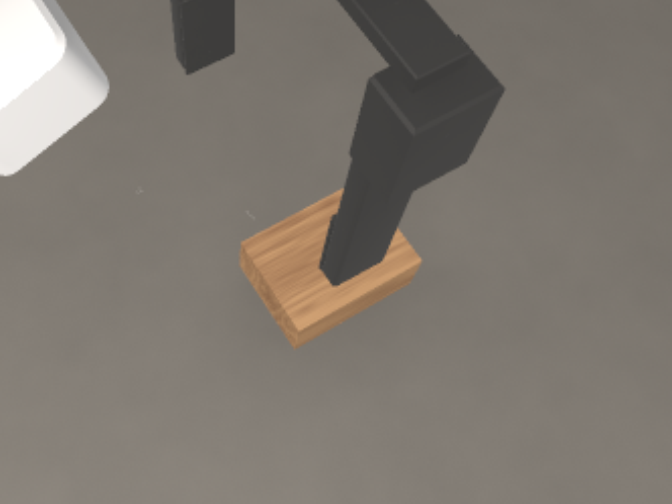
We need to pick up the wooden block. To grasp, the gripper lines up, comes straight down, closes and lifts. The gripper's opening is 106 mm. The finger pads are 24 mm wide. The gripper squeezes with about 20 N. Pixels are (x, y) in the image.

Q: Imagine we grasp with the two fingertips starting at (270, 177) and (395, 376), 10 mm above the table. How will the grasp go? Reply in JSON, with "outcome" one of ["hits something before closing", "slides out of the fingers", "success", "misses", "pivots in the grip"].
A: {"outcome": "success"}
